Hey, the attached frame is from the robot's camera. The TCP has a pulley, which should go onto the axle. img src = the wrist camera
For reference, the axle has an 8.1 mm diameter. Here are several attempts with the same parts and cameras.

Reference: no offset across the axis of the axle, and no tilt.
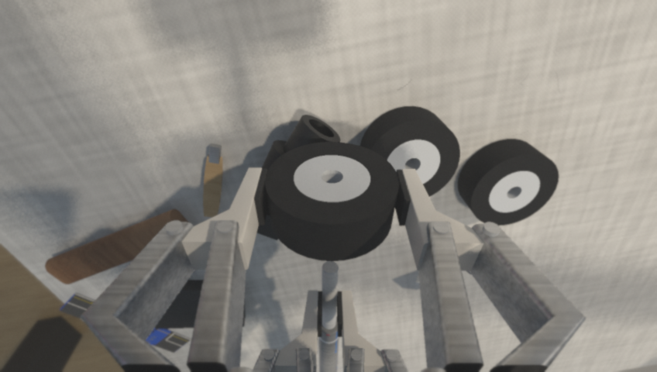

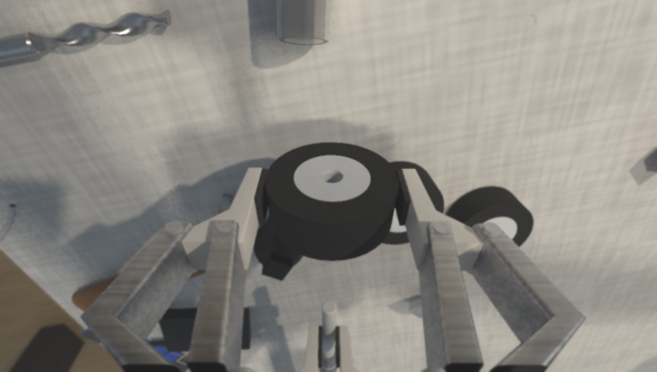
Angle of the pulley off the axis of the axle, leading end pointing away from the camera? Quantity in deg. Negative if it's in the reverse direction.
0
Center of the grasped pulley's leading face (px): [331, 213]
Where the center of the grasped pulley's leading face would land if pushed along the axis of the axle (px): [329, 306]

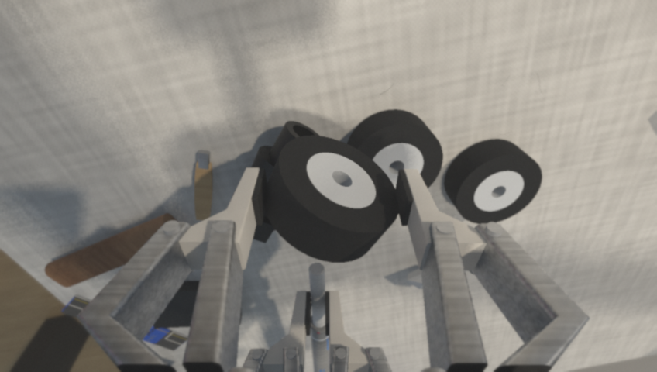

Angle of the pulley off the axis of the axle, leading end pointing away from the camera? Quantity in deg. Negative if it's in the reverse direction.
4
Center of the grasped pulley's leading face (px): [321, 210]
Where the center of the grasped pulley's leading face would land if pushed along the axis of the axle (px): [323, 270]
